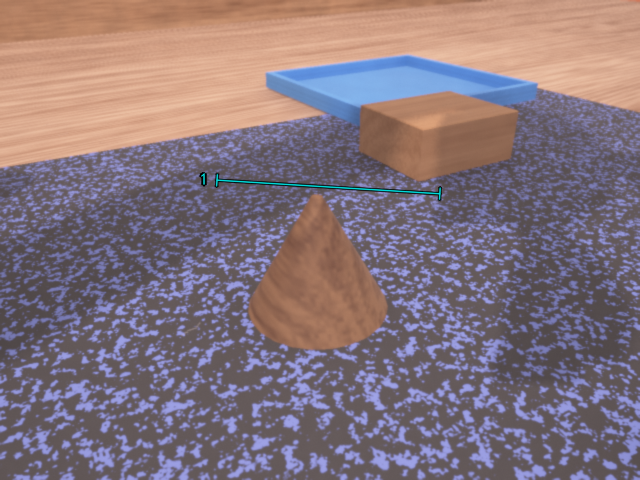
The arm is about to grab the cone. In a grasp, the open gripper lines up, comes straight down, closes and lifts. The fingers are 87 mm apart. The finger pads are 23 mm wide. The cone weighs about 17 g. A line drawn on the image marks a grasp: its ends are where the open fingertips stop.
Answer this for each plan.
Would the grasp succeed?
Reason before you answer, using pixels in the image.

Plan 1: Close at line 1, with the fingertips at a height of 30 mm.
Open fingertips: (216, 180) and (439, 193)
Way in: clear.
Between the pads: nothing. They close 16 mm to the side of it.
Answer: No.
